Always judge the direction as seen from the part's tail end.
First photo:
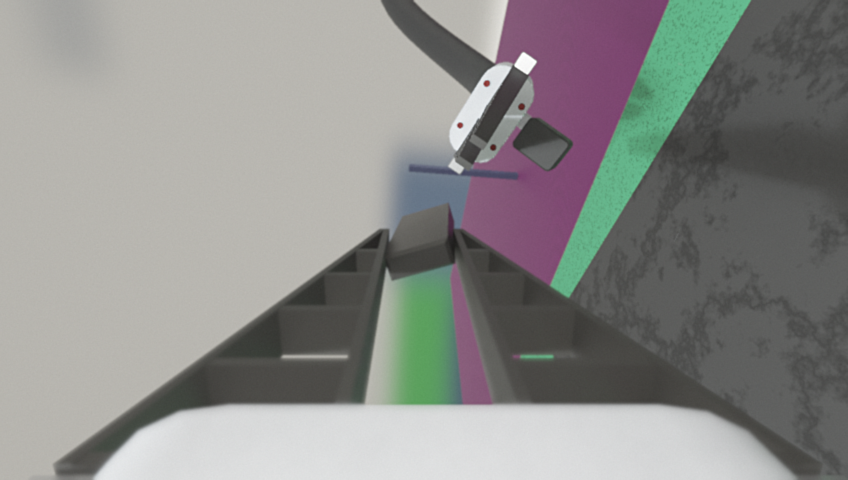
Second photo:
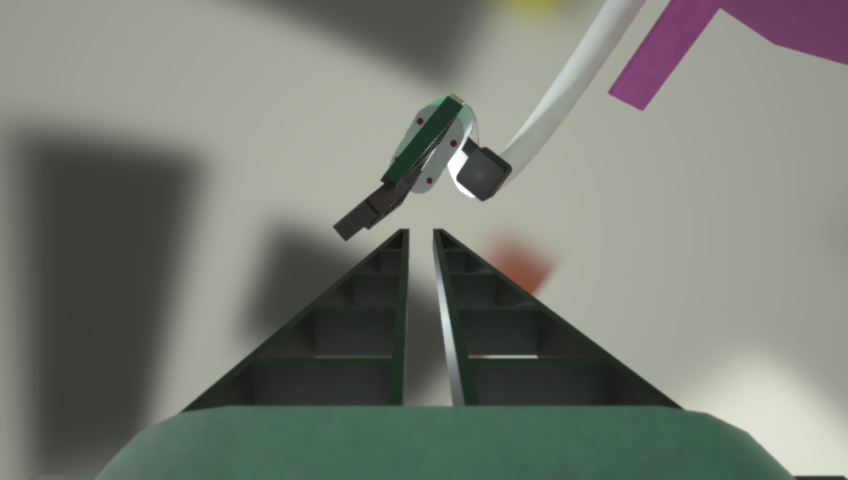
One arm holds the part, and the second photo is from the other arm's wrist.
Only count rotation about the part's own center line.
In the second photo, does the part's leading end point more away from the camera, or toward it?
toward
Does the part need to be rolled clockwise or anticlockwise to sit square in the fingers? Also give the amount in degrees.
18° clockwise
